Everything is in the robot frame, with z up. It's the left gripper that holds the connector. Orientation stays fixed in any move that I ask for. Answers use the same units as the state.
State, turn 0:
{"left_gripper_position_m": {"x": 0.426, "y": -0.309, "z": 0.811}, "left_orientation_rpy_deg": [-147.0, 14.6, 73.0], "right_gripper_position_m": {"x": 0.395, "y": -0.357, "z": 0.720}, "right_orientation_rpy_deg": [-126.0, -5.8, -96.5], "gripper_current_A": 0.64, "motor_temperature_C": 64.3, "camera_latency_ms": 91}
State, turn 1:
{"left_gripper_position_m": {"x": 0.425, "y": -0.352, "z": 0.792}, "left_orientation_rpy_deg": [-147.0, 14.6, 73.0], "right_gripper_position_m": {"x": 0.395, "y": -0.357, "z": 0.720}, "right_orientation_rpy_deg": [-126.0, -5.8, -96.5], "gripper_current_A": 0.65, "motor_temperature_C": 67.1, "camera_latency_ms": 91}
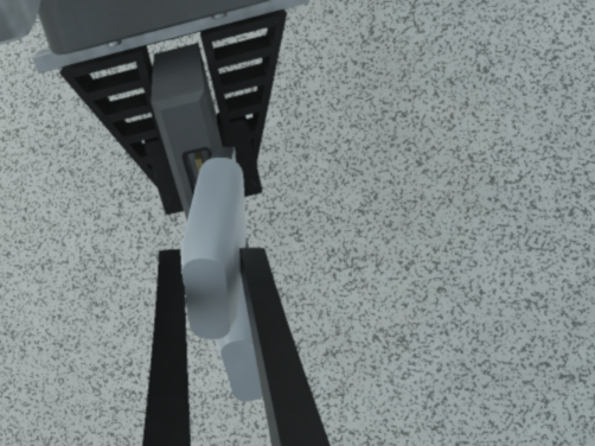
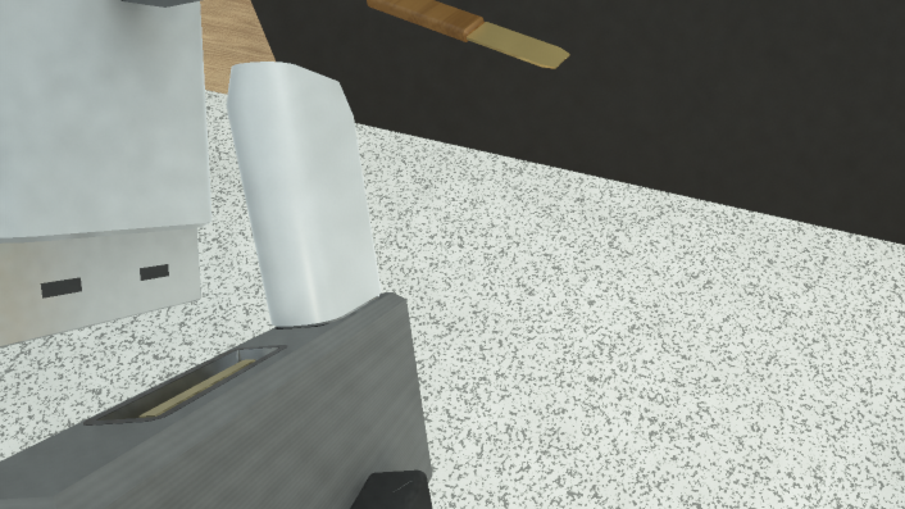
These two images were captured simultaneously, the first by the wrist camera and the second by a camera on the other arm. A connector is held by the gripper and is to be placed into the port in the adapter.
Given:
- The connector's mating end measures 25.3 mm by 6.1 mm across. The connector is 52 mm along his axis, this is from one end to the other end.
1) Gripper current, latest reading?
0.65 A
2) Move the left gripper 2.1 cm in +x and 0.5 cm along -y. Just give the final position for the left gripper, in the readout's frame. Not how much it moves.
{"x": 0.446, "y": -0.357, "z": 0.792}
